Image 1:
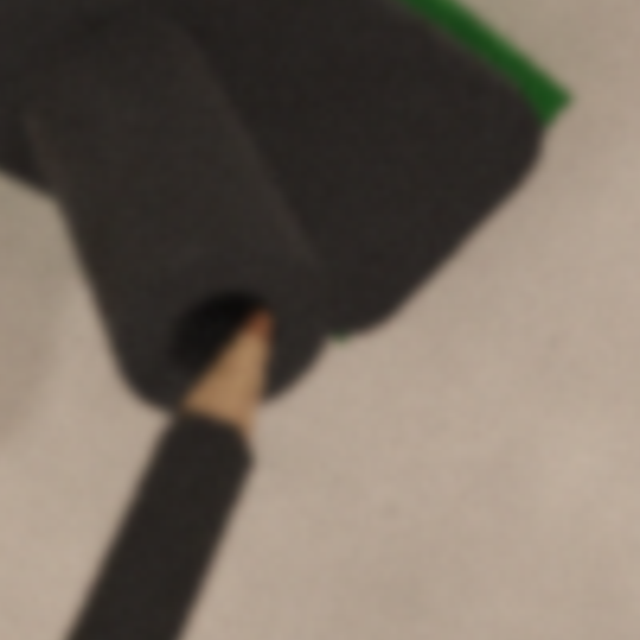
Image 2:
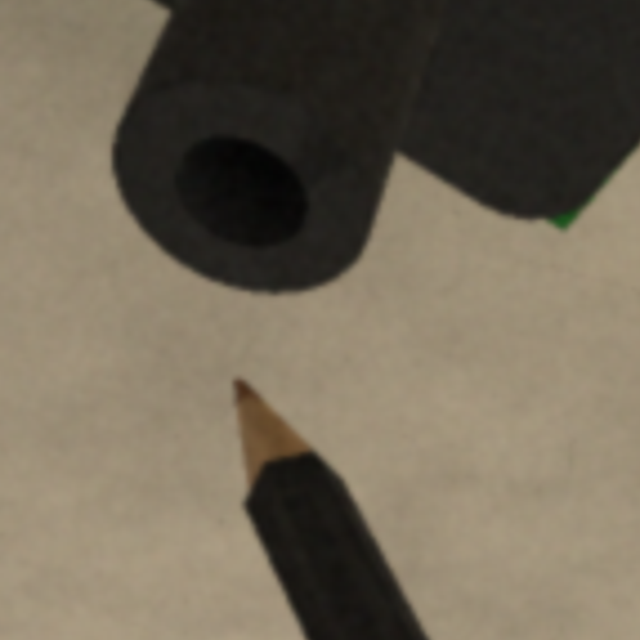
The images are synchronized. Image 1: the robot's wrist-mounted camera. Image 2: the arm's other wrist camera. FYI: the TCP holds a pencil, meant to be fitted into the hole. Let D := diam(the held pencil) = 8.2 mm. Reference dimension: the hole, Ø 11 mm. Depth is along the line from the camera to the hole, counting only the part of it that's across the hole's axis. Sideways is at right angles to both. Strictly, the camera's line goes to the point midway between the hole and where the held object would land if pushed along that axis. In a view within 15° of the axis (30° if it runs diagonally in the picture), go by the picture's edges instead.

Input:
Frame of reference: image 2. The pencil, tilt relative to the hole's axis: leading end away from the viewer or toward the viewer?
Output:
away

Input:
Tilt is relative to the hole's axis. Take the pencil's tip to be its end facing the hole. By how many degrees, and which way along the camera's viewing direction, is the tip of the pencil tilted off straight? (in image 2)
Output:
21.1° away from the camera

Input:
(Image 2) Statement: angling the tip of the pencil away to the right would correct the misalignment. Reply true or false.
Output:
true

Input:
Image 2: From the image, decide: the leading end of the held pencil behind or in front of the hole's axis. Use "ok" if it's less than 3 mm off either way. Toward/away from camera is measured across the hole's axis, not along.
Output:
behind
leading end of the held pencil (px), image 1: (263, 317)
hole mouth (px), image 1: (226, 337)
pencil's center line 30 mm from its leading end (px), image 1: (152, 573)
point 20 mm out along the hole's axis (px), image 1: (286, 479)
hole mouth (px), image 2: (241, 193)
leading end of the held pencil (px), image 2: (237, 381)
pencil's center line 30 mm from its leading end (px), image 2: (350, 606)
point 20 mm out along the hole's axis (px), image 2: (175, 363)
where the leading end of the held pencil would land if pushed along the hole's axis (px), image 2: (268, 295)
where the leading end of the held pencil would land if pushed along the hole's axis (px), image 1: (230, 247)
